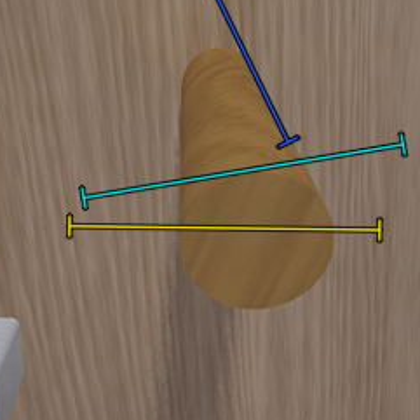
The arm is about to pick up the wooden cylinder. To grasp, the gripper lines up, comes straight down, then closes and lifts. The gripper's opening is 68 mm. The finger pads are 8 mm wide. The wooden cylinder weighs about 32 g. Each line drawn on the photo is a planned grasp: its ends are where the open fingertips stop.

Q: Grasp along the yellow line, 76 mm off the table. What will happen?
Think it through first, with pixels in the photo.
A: Open fingertips: (69, 226) and (379, 230)
Way in: clear.
The fingers overlap it by 33 mm from their tips.
They only catch its edge, so the first finger pushes it aside.
Answer: A finger catches its edge, and pushes it aside.
